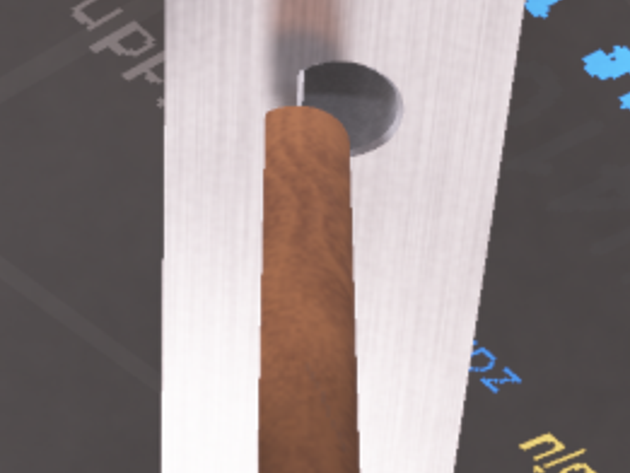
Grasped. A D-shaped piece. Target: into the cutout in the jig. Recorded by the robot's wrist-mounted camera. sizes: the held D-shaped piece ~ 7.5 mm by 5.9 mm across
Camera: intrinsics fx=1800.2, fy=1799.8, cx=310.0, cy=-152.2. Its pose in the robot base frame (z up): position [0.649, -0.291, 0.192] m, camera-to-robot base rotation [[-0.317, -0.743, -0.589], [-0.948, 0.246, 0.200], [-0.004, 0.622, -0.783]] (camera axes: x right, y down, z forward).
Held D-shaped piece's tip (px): [296, 145]

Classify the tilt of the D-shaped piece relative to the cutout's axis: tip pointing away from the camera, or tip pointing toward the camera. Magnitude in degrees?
1 degree toward

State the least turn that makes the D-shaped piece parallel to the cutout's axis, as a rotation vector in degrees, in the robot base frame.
[0, 1, 0]

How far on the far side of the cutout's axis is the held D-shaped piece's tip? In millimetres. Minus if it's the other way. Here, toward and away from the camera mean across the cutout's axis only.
-0.4

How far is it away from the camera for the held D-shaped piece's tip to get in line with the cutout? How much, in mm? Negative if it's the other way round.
+0.4
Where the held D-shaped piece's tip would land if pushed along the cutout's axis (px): [296, 106]
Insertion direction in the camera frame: [0.00, -0.56, 0.83]
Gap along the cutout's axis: 4.1 mm

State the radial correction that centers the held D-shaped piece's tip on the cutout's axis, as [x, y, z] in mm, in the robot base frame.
[-1.4, -2.8, 0.0]
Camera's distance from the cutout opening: 13.1 cm
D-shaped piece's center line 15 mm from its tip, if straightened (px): [294, 310]

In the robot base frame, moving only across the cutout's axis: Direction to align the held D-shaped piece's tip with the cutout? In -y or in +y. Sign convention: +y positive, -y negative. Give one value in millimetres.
-2.8

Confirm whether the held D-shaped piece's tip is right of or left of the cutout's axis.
Left

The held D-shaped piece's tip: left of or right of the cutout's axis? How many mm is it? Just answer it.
3.1 mm left

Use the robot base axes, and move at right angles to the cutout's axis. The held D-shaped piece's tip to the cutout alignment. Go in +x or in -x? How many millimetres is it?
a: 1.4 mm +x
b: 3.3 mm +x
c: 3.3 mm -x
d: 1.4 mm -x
d

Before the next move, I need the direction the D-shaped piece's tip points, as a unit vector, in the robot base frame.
[-0.06, 0.03, -1.00]

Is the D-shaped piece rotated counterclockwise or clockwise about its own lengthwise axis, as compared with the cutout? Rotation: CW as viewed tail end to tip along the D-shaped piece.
Counterclockwise

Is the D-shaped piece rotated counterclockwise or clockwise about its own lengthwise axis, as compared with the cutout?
Counterclockwise
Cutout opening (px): [338, 110]
